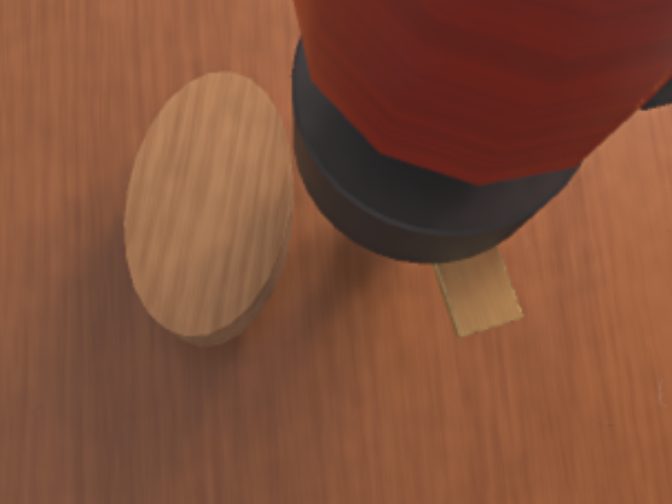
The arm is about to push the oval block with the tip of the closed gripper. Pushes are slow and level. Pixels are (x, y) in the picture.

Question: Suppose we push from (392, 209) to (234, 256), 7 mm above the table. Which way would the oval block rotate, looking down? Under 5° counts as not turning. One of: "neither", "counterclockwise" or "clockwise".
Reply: clockwise
